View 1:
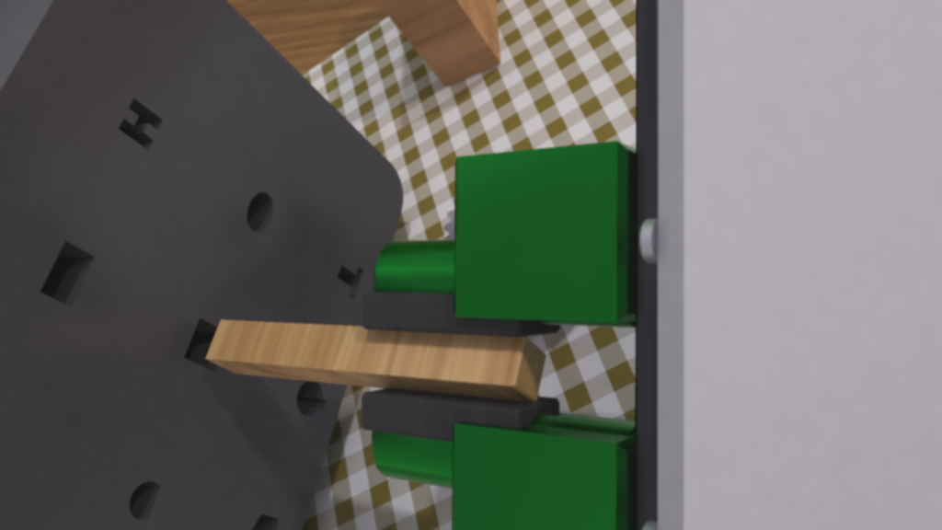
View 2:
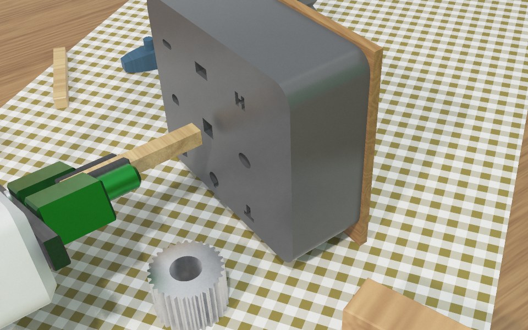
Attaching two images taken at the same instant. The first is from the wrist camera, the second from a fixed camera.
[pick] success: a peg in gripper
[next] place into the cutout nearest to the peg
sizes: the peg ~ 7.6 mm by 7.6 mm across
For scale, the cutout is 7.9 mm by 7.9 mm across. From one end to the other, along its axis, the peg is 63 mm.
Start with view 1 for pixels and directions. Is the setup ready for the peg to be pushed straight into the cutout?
Yes. It's lined up and straight, so guide it straight in.
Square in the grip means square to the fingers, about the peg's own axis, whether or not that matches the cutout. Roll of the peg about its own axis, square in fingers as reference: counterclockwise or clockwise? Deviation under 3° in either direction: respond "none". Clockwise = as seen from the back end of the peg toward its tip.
Clockwise
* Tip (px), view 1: (226, 346)
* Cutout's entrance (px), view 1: (207, 345)
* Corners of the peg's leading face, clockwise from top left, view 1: (219, 319), (248, 335), (234, 373), (204, 358)
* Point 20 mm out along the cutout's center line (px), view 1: (283, 351)
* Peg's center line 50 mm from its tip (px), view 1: (452, 363)
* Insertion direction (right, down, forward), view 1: [-0.84, 0.01, 0.54]
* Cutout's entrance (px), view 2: (207, 128)
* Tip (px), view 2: (197, 133)
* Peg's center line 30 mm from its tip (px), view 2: (138, 160)
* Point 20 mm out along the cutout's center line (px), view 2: (169, 146)
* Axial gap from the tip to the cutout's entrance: 5.4 mm
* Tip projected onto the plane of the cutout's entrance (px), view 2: (207, 128)
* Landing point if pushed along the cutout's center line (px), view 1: (207, 345)
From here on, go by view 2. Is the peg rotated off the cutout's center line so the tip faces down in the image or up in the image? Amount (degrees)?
0°
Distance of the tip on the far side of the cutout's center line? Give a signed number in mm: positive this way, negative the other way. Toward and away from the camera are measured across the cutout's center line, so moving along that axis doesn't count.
0.0
